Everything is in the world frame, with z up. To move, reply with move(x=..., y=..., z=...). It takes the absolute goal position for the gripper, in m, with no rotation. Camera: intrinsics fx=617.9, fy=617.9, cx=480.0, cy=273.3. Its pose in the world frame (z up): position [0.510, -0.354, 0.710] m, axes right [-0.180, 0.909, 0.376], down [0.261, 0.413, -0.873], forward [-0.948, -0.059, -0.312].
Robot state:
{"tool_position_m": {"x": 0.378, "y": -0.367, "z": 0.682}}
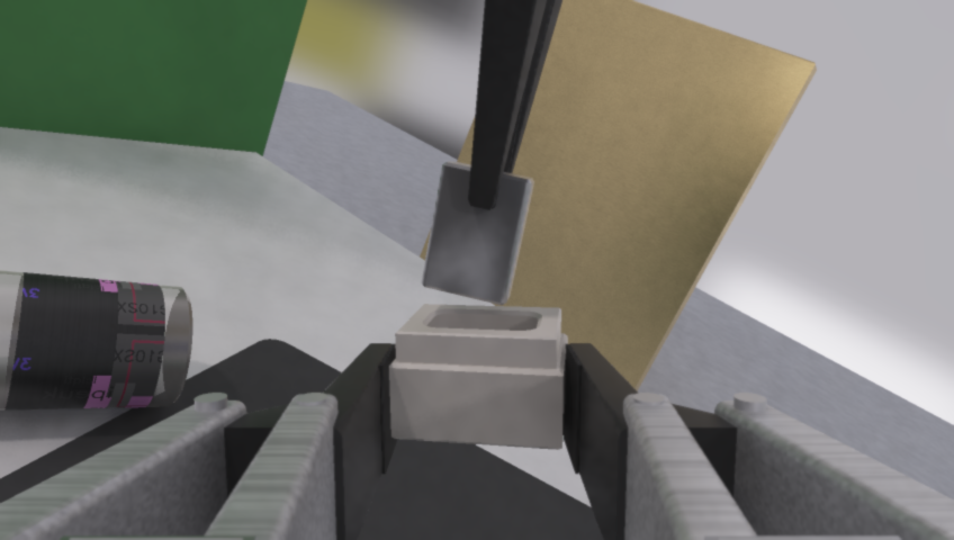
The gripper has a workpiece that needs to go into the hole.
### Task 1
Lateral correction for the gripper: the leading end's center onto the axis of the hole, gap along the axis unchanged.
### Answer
move(x=0.381, y=-0.363, z=0.684)
